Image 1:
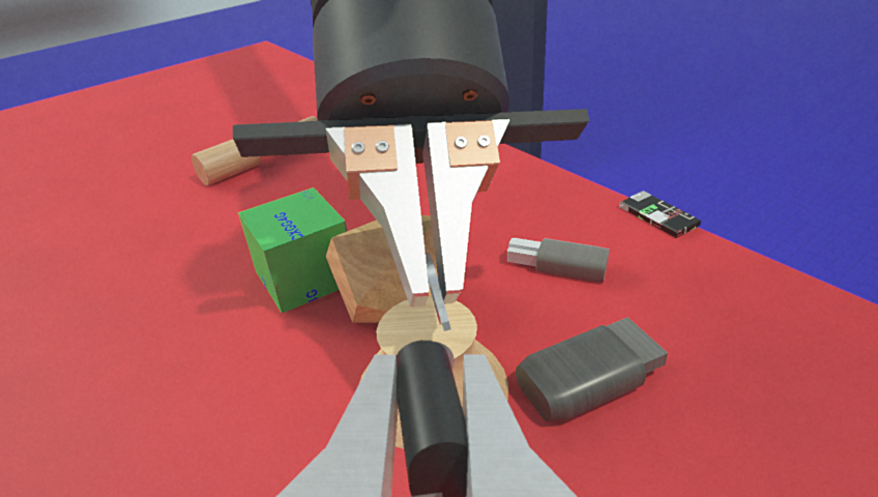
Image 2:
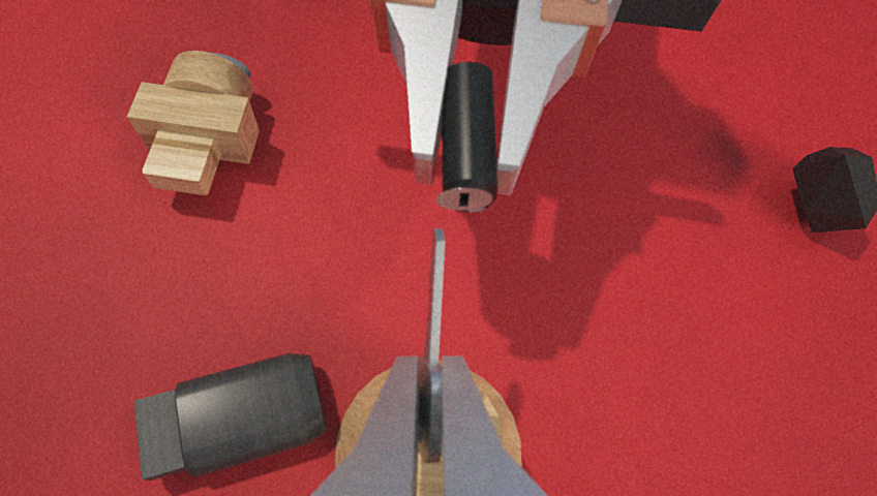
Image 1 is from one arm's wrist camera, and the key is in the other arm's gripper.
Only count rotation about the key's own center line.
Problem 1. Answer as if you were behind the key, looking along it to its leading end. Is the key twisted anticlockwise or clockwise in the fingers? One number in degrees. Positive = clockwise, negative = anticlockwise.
+11.3
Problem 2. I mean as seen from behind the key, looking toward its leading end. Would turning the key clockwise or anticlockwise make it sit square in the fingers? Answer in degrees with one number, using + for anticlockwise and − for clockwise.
+11.3
